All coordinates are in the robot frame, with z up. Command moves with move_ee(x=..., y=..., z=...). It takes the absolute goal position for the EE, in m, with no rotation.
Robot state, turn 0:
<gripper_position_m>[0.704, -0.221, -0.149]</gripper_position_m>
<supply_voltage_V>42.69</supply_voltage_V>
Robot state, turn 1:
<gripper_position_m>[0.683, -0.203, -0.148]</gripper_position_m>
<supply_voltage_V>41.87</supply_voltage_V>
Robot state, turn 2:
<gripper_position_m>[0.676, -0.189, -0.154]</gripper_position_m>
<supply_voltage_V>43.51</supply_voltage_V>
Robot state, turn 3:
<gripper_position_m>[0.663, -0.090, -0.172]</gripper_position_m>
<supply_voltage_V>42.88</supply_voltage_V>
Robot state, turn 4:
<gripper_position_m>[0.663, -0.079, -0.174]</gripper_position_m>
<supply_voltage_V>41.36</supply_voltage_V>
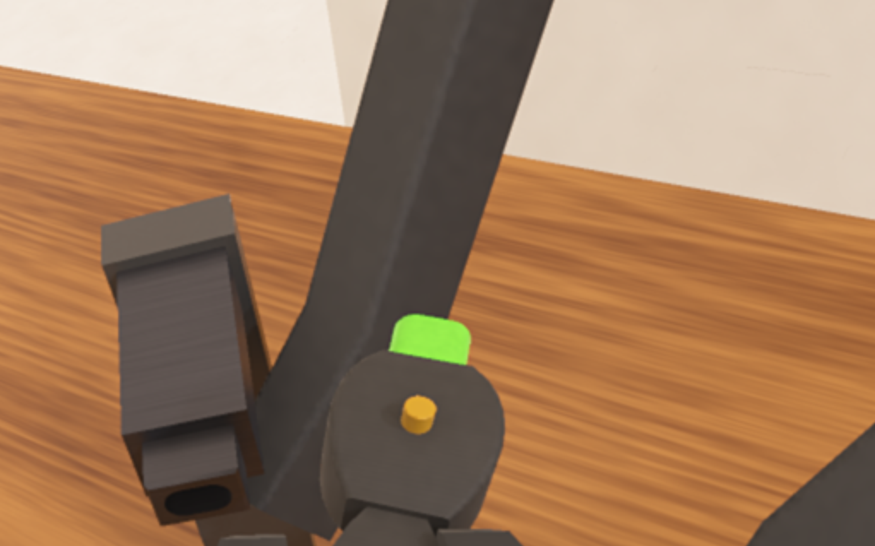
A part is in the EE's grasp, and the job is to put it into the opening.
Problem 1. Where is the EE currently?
[0.663, -0.079, -0.174]
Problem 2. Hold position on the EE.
move_ee(x=0.663, y=-0.079, z=-0.174)
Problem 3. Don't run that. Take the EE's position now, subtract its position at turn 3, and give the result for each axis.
[0.000, 0.011, -0.002]
